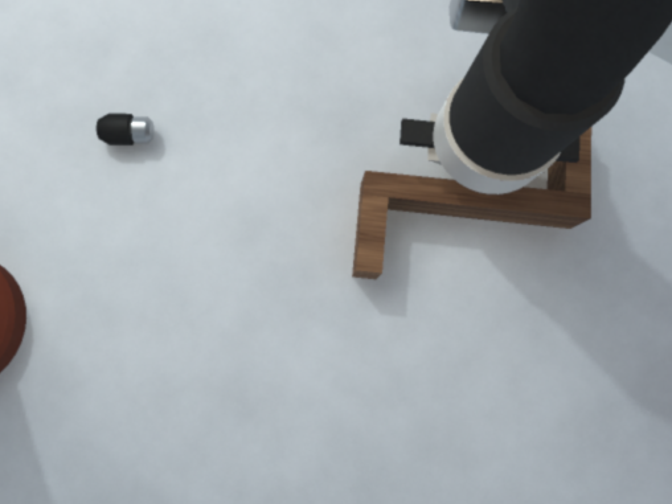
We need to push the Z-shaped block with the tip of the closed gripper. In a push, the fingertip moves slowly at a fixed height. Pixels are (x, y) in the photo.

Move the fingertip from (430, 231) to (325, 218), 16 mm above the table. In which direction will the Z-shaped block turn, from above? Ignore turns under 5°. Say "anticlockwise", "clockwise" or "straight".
clockwise
